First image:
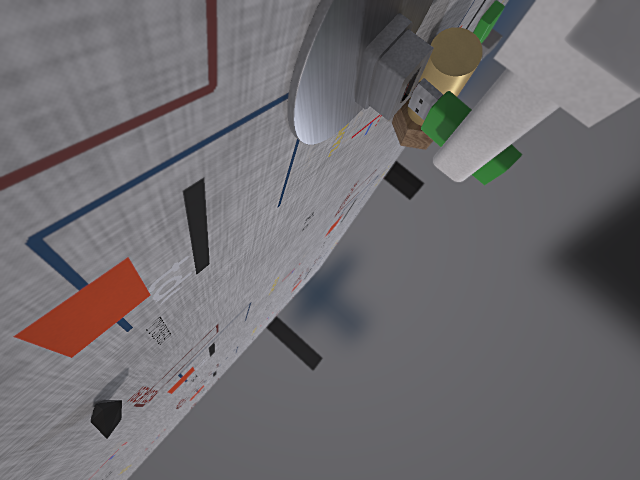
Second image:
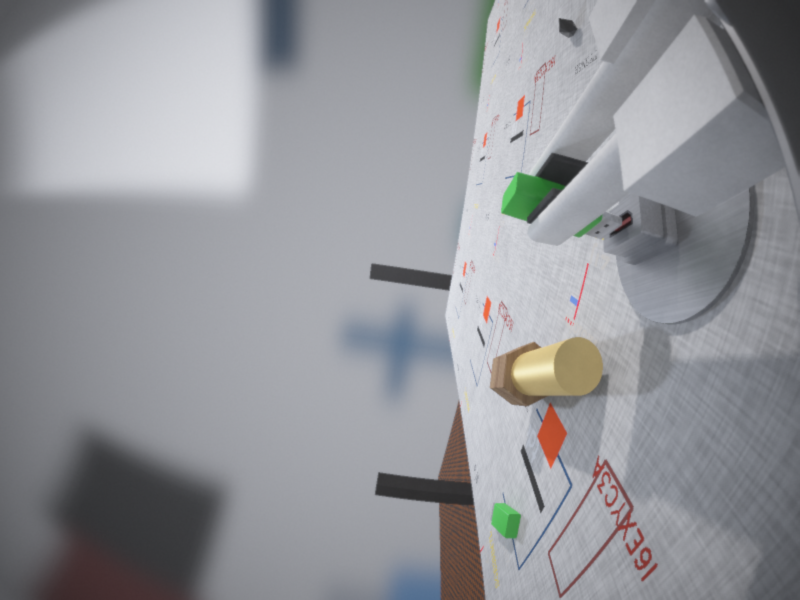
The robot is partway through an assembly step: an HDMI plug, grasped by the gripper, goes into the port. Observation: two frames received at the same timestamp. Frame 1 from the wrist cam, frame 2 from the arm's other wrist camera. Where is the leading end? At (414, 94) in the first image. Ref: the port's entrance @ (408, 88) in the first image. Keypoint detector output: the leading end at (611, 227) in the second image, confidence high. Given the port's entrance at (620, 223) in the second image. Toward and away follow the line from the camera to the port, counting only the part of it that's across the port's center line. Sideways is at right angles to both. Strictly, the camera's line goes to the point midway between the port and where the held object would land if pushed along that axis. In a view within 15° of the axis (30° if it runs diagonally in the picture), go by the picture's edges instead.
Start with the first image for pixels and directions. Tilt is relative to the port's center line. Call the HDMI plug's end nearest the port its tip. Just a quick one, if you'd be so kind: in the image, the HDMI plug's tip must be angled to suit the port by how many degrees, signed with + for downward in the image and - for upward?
+3.3°
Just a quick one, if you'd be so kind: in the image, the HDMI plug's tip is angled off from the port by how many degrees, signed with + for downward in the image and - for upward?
-3.3°
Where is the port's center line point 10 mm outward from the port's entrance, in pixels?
(431, 105)
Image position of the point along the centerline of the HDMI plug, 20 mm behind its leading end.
(457, 131)
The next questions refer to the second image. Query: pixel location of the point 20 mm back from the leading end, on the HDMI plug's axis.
(563, 210)
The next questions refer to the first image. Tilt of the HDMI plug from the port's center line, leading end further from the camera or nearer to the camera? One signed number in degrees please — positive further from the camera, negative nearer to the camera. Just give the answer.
3.6
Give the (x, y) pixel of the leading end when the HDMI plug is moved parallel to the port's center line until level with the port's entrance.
(409, 89)
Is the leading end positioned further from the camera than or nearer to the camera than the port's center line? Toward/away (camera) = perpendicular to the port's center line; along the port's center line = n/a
further
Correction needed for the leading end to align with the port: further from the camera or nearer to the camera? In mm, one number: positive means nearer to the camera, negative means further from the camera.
2.7
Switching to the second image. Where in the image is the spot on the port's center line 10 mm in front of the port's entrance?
(597, 216)
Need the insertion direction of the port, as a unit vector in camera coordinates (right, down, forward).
[0.99, 0.15, -0.02]
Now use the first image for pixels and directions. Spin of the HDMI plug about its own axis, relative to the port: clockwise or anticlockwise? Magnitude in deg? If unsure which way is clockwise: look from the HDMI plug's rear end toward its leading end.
4.0 deg anticlockwise
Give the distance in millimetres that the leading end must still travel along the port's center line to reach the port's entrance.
2.4 mm
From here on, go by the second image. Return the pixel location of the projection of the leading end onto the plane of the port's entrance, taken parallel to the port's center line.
(616, 228)
